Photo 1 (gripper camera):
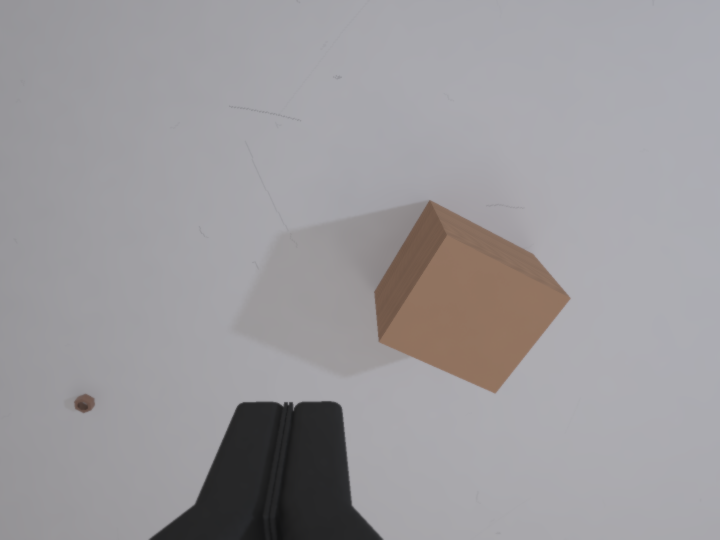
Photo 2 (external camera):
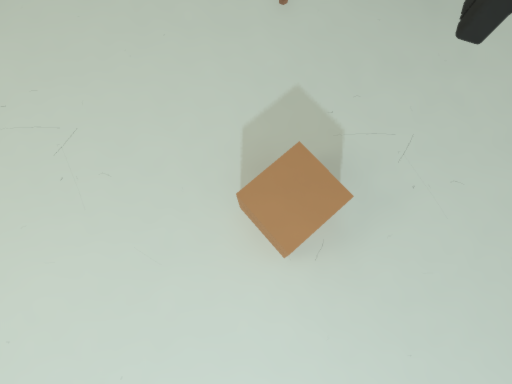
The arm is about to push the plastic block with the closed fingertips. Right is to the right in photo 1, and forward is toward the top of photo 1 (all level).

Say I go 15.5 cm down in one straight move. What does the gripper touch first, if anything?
Nothing
